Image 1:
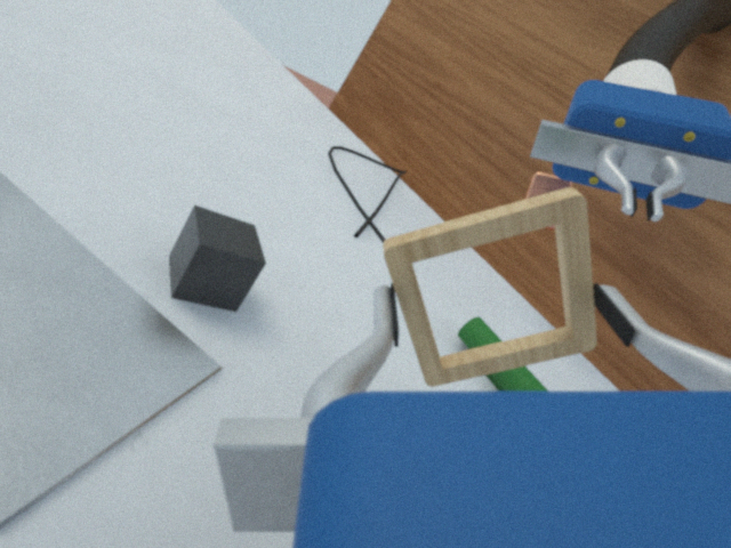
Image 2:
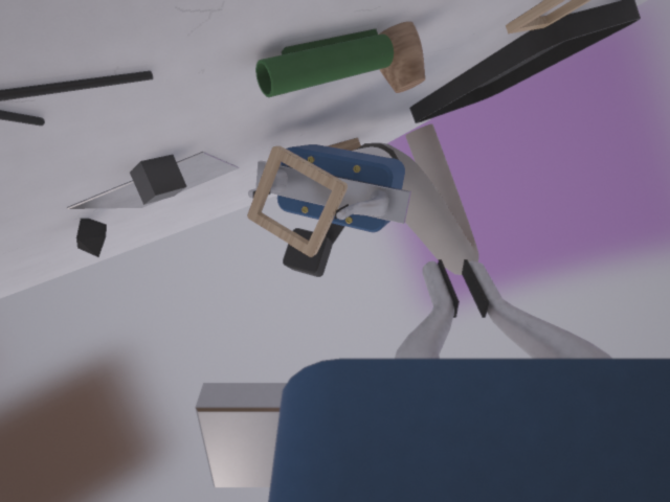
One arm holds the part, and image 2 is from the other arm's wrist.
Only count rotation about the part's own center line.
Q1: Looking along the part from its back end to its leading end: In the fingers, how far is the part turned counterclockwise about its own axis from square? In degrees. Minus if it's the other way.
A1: 17

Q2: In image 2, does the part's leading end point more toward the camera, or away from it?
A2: toward

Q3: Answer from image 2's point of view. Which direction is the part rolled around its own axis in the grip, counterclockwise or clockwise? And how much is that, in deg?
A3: clockwise, 17°
